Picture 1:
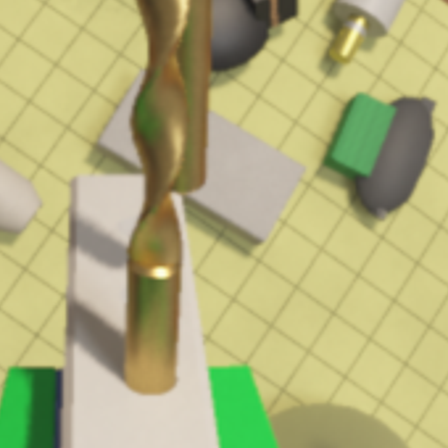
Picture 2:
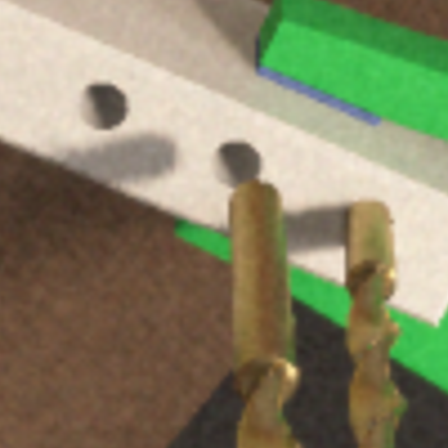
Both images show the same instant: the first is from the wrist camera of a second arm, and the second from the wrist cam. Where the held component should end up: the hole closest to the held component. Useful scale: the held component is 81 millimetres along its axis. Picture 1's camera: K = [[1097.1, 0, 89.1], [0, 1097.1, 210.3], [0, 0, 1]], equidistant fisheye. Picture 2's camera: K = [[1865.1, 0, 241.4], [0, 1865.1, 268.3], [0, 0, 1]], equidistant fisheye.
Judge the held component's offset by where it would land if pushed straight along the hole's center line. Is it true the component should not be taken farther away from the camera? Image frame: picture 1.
No

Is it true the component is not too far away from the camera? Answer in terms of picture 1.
Yes

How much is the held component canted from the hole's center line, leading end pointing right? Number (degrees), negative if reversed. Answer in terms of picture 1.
+1

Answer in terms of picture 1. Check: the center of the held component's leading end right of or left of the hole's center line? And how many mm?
right, 4 mm

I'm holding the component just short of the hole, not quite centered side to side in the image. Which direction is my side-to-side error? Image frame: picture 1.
Rightward.
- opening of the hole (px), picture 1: (143, 295)
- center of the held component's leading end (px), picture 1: (180, 184)
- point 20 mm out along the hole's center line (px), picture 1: (148, 153)
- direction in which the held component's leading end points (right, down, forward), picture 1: [0.02, 0.84, 0.54]
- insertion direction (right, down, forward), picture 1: [0.00, 0.88, 0.48]
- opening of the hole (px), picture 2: (236, 164)
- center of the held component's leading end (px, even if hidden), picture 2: (255, 201)
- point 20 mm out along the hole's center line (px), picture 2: (230, 240)
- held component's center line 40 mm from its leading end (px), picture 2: (267, 408)
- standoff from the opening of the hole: 16 mm
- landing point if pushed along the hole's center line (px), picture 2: (259, 141)
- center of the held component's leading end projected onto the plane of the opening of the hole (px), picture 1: (175, 300)
